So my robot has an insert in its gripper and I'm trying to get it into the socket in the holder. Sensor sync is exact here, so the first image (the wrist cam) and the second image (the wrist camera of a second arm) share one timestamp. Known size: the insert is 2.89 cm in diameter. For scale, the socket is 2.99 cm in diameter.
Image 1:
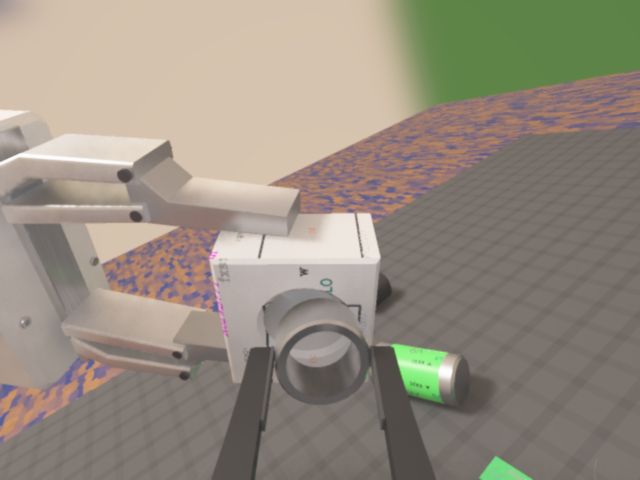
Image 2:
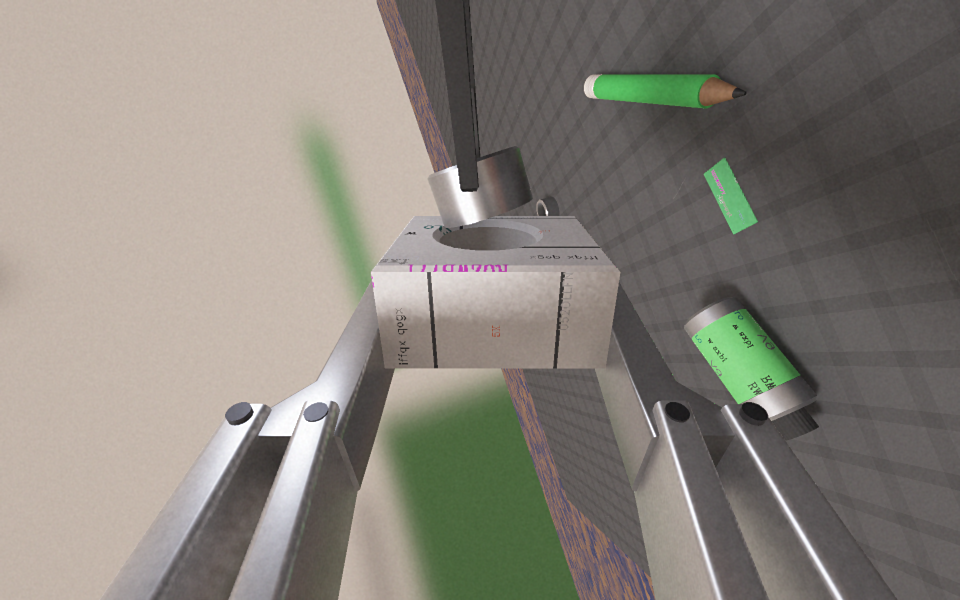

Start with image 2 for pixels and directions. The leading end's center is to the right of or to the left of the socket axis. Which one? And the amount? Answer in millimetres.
right, 0.1 mm
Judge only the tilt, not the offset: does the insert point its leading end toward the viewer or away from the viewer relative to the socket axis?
toward
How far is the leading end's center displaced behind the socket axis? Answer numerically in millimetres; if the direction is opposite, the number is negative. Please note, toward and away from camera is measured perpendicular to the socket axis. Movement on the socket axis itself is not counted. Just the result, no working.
4.5
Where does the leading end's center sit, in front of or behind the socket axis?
behind
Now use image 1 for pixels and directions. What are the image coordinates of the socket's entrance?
x=305, y=325
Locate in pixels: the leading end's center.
x=318, y=337
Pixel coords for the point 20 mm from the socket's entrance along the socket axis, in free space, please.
x=303, y=374
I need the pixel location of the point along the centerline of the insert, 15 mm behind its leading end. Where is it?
x=323, y=363
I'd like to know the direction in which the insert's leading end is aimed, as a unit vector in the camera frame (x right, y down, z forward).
[-0.10, -0.25, 0.96]
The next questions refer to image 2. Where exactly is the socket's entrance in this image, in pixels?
x=487, y=233
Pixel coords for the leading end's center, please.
x=488, y=212
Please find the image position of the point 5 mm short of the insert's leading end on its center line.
x=483, y=196
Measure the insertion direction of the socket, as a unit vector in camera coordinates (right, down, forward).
[0.00, 0.90, 0.43]
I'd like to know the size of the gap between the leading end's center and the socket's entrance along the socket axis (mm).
5.5 mm
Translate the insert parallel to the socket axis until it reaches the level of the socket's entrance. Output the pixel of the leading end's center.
x=488, y=229
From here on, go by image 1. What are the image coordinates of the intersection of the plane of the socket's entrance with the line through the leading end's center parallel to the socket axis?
x=318, y=325
